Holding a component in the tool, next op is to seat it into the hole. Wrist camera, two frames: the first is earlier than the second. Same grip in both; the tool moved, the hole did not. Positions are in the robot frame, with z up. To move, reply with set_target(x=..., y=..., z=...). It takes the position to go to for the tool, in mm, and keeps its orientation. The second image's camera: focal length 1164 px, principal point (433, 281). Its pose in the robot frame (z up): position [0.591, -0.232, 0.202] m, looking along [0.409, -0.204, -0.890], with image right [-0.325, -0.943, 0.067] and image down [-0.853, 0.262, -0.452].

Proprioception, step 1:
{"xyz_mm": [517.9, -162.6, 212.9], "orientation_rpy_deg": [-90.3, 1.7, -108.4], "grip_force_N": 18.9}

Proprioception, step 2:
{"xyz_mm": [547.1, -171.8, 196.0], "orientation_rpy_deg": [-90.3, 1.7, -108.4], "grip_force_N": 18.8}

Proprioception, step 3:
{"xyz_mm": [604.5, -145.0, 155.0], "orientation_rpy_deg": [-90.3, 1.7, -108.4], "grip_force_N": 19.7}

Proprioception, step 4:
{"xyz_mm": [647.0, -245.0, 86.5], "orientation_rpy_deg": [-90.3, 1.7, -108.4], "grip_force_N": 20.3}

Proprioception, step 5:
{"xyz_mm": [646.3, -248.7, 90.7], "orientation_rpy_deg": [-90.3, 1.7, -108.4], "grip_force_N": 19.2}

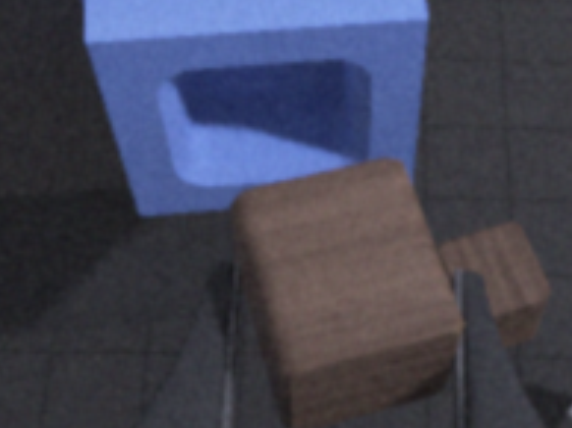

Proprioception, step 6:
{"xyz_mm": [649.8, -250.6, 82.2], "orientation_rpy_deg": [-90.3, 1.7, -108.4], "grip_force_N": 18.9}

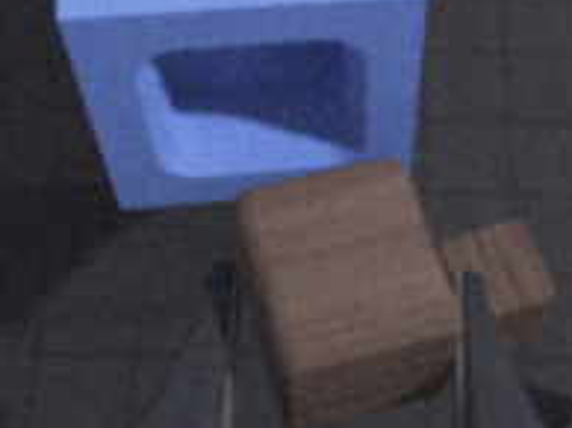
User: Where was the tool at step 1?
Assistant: [517.9, -162.6, 212.9]

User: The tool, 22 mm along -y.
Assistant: set_target(x=649.8, y=-272.6, z=82.2)
